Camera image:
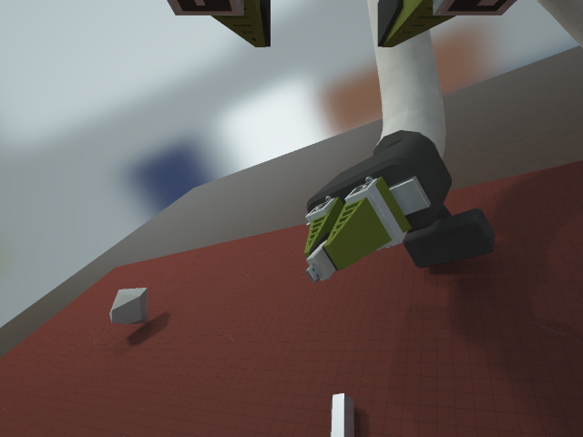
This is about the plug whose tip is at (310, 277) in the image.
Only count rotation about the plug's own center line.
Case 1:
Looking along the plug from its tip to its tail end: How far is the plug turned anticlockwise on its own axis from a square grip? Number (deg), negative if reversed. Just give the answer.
5.1
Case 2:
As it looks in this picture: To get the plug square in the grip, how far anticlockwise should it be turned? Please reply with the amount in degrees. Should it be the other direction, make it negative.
-5.1
